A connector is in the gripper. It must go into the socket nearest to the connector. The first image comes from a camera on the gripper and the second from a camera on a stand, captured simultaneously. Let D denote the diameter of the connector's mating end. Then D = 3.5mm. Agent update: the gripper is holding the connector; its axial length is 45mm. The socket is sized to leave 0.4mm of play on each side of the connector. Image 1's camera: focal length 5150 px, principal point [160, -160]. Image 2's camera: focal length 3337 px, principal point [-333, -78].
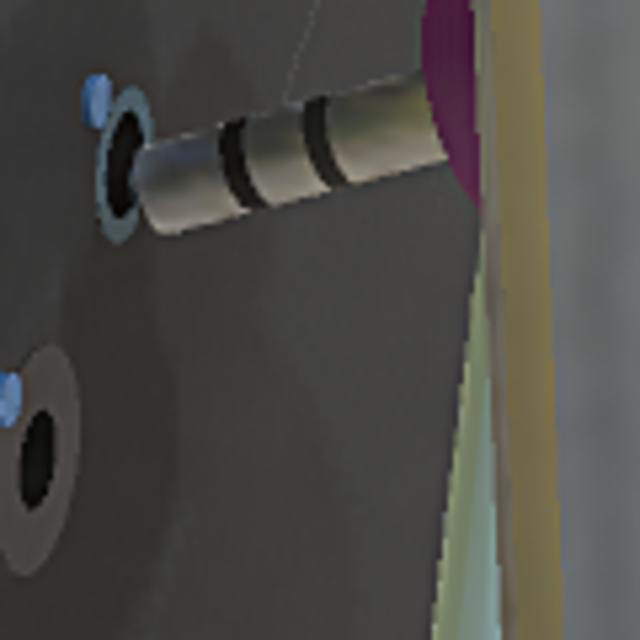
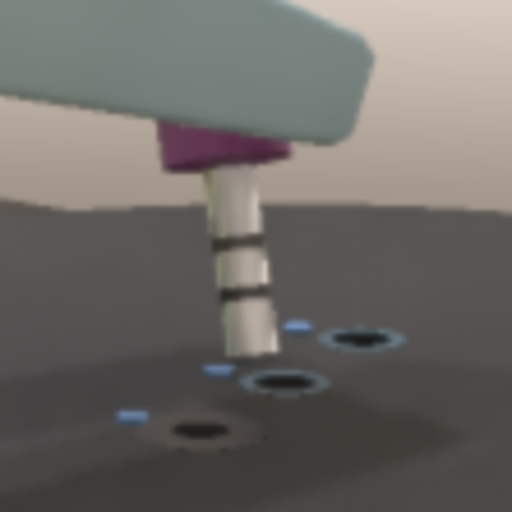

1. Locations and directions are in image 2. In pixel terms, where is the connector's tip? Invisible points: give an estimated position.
[254, 363]
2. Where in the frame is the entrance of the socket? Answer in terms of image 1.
[123, 164]
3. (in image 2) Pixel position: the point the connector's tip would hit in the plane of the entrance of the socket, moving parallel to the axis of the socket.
[254, 387]
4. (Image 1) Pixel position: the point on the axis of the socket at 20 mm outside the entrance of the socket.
[622, 218]
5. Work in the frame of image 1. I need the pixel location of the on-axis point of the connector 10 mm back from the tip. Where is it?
[377, 129]
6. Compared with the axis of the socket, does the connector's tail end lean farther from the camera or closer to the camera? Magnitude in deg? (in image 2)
Farther, 19°
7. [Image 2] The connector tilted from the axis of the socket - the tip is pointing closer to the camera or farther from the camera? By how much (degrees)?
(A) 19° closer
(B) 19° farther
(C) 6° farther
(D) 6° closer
A
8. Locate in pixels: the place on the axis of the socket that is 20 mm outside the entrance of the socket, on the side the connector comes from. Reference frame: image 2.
[281, 99]
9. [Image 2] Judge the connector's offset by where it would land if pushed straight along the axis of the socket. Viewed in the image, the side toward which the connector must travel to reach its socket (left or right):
Right
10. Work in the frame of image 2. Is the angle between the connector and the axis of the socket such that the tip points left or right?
Right
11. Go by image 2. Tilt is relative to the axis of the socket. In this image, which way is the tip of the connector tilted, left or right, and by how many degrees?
Right, 7 degrees
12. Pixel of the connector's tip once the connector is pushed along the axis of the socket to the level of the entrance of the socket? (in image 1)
[102, 188]
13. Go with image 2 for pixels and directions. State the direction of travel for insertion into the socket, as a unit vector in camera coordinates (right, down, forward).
[0.04, 0.99, 0.14]
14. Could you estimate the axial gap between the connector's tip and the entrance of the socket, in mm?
1.7 mm
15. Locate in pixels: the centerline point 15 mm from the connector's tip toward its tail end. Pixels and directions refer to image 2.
[225, 148]
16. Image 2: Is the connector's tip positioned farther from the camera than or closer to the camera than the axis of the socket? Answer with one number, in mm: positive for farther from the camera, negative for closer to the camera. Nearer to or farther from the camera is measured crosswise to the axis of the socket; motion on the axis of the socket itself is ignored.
-1.1
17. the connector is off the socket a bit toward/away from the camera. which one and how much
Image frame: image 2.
toward, 1.1 mm
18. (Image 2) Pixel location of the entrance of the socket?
[284, 383]
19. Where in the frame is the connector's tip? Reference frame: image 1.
[144, 193]
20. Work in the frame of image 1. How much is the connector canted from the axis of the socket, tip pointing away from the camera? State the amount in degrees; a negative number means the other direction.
+6
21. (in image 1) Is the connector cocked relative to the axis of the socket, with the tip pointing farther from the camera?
Yes
